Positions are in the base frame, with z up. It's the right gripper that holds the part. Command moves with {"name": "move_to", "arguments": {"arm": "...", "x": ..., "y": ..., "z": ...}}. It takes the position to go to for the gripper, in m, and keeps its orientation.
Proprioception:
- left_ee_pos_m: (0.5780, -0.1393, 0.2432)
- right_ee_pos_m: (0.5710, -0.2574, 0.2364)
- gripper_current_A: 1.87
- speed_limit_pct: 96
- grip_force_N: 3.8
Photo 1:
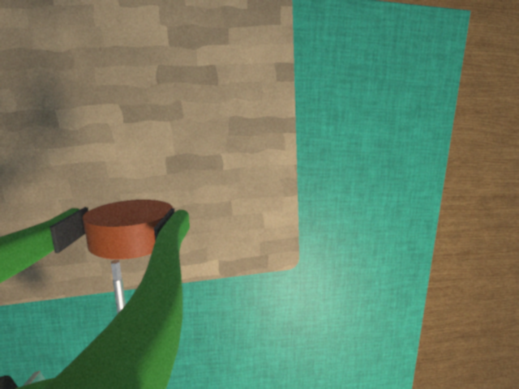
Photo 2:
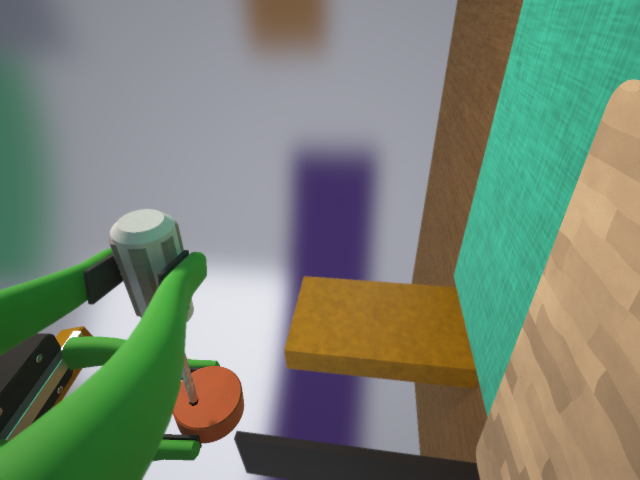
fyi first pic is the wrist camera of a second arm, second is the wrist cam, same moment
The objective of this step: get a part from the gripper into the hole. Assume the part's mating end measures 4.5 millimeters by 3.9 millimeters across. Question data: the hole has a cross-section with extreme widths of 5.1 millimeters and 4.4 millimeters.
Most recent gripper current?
1.87 A
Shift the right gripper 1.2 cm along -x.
{"name": "move_to", "arguments": {"arm": "right", "x": 0.5590, "y": -0.2574, "z": 0.2364}}
